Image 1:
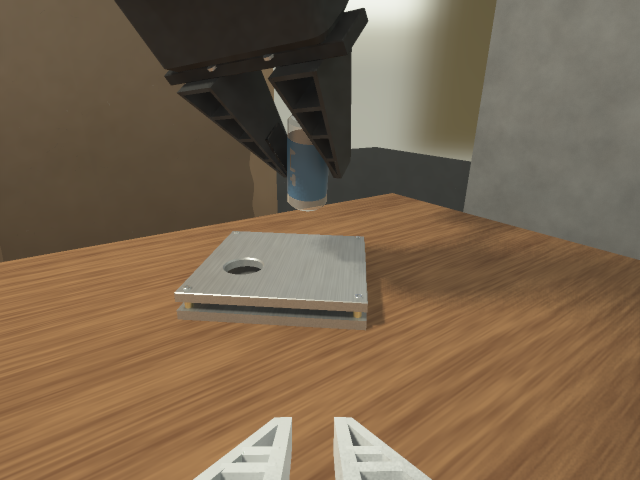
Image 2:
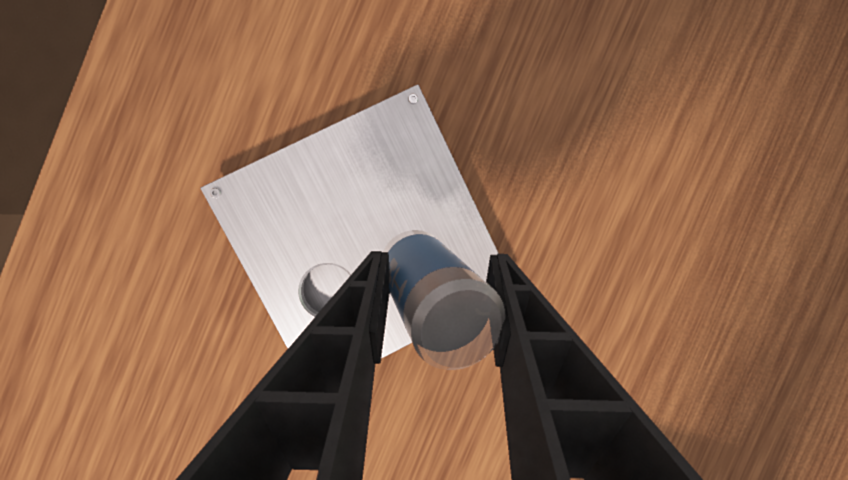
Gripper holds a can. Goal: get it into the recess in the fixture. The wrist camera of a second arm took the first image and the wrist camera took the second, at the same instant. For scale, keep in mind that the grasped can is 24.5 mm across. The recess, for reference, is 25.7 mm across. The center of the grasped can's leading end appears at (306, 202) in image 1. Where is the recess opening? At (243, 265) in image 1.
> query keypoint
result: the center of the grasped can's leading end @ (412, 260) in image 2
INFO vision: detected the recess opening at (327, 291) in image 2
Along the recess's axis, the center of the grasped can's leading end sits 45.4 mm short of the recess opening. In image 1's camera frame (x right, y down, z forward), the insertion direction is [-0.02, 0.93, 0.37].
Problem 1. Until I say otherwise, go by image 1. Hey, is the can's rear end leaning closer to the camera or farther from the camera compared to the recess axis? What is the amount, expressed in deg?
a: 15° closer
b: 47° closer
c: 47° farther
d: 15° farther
a
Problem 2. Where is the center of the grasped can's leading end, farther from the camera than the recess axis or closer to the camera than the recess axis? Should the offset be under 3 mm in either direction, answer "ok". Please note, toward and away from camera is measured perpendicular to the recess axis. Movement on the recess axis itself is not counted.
Closer
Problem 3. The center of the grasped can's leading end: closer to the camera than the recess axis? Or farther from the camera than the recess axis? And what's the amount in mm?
Closer, 8.6 mm
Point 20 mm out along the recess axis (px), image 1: (241, 238)
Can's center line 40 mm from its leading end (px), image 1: (308, 141)
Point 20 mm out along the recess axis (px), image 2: (320, 300)
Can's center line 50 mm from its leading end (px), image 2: (457, 323)
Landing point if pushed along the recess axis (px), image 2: (407, 250)
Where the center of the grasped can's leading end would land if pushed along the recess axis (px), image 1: (306, 268)
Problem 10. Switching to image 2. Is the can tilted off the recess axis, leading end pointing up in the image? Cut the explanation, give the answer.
Yes
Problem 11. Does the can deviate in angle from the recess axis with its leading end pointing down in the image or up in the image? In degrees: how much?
Up, 12°
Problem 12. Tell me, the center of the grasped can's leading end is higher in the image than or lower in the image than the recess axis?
Higher
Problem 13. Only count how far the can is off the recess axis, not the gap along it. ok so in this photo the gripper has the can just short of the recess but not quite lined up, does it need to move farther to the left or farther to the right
farther to the left
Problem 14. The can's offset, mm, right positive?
38.3 mm
